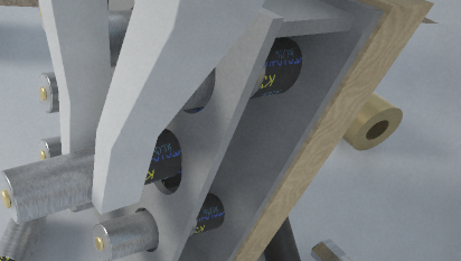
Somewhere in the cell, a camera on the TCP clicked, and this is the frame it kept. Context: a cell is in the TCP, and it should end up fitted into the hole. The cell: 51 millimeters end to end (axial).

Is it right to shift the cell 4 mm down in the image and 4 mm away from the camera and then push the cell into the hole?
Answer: No. Tilt the cell's rear end 3° up in the image, pivoting on its leading end. Then make that move, and push it straight in.
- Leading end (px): (167, 152)
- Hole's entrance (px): (164, 168)
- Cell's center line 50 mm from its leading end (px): (8, 198)
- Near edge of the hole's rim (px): (181, 164)
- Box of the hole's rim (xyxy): [149, 140, 181, 194]
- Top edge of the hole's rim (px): (160, 140)
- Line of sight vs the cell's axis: 56°
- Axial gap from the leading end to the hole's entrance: 1 mm
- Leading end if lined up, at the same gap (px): (163, 168)
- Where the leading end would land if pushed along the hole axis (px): (169, 152)
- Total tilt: 4°
